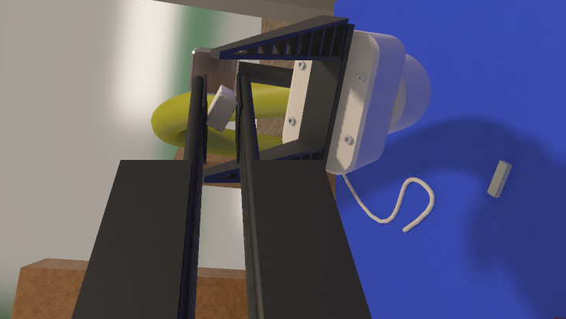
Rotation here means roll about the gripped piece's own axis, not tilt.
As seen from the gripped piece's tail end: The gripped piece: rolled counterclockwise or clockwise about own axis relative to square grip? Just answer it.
clockwise

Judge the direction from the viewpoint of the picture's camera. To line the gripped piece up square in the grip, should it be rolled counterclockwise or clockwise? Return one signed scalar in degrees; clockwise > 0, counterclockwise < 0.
-28.1

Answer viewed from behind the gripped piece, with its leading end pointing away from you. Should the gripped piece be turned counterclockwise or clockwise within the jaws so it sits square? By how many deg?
28.1° counterclockwise

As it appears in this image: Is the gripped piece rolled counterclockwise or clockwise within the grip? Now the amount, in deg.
28.1° clockwise
